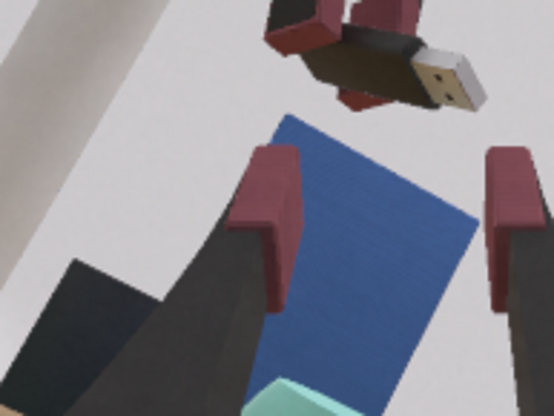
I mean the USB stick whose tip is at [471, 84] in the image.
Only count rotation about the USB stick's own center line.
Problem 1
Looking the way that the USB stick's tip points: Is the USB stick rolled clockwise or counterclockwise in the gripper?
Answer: Counterclockwise
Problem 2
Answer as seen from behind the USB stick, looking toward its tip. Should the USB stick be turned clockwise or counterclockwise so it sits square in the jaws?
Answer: Clockwise
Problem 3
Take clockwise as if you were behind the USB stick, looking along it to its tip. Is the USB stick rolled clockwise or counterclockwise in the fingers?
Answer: Counterclockwise
